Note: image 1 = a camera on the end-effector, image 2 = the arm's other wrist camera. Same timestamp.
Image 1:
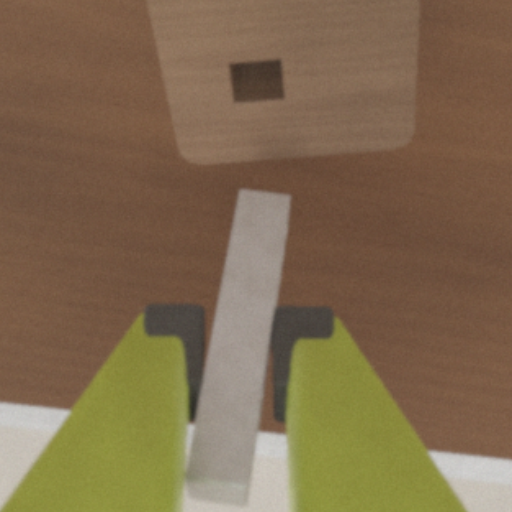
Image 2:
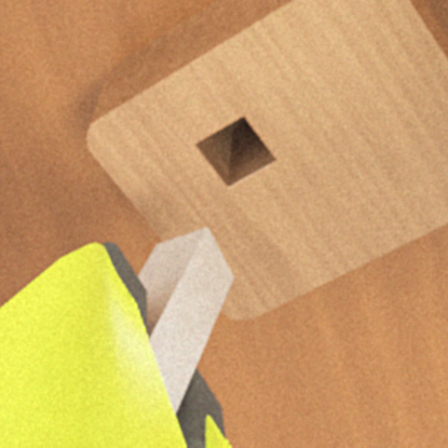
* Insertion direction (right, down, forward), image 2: [0.12, -0.43, 0.89]
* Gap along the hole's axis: 24.5 mm
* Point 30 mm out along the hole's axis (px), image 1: [261, 207]
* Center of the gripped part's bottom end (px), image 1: [264, 205]
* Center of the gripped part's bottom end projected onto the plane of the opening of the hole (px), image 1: [261, 106]
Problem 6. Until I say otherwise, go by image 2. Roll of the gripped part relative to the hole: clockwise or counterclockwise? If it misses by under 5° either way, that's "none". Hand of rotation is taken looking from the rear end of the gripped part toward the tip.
Clockwise
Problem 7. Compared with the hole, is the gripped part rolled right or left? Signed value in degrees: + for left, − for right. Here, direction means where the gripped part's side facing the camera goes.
-7
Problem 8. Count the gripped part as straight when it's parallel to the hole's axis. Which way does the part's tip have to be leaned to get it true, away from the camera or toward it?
Toward
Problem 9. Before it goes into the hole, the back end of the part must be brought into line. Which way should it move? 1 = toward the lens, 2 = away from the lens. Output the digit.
2
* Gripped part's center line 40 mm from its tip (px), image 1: [224, 445]
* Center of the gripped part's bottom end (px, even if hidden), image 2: [196, 259]
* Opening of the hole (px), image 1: [257, 82]
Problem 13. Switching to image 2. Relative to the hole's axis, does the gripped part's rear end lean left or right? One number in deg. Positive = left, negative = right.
11
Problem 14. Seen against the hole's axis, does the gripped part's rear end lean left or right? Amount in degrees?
Left, 11°
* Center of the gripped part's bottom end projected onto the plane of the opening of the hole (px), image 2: [206, 170]
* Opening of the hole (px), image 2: [235, 153]
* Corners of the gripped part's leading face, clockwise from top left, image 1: [242, 188], [287, 194], [285, 220], [242, 214]
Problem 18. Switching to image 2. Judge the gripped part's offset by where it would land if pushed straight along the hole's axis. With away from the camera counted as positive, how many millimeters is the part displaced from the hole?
3.7 mm
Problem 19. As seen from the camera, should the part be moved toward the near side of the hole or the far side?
near
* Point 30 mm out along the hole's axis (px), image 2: [227, 263]
